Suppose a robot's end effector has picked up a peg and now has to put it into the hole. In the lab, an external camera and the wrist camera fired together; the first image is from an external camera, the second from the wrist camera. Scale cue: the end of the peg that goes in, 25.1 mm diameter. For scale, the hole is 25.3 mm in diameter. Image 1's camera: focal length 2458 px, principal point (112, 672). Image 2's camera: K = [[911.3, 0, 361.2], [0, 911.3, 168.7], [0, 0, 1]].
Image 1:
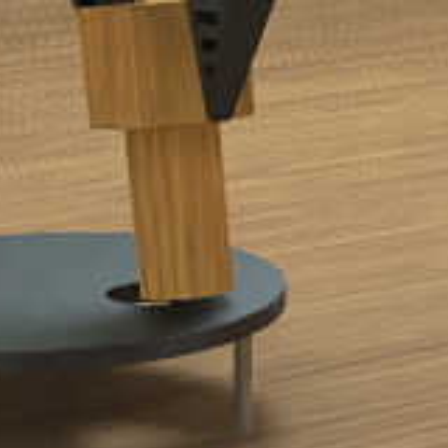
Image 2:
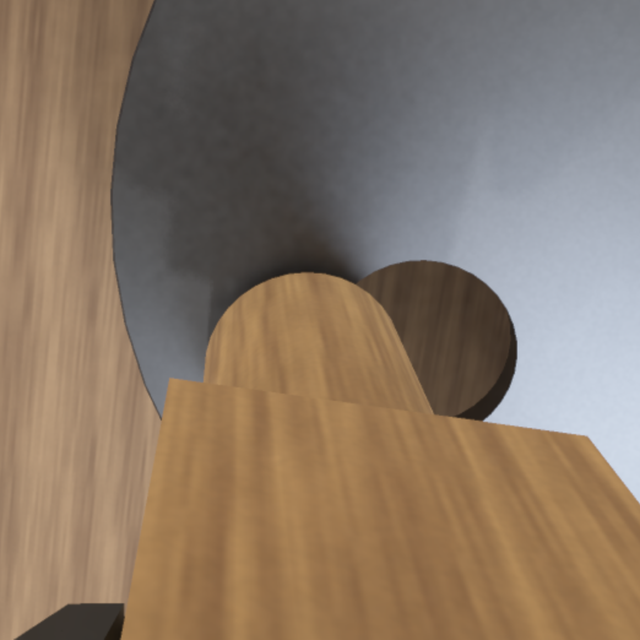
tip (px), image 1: (187, 292)
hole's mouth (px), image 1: (151, 292)
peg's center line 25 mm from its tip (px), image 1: (178, 197)
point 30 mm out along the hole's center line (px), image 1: (148, 182)
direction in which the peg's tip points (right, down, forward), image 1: [0.10, 0.95, 0.29]
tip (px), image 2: (304, 367)
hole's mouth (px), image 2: (420, 353)
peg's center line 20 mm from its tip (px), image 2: (317, 443)
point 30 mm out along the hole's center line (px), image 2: (439, 472)
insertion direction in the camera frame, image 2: [0.00, -0.19, 0.98]
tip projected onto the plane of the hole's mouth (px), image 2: (305, 358)
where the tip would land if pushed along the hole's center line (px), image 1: (187, 302)

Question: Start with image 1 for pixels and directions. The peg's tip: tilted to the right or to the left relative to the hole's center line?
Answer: right

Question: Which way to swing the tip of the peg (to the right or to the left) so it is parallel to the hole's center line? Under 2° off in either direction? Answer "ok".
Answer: left

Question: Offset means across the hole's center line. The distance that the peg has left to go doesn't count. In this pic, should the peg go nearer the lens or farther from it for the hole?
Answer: Farther

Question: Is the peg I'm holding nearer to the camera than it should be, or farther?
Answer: It's nearer than it should be.

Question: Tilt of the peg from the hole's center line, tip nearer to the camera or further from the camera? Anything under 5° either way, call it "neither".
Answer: nearer

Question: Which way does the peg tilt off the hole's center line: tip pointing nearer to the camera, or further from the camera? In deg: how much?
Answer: 6° nearer

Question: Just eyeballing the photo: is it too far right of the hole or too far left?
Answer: It's too far right.

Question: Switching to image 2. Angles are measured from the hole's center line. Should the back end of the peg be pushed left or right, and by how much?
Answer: Left, 7°

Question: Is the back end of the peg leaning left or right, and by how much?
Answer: Right, 7°

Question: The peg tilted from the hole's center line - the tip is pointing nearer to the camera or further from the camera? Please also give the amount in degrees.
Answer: 0°
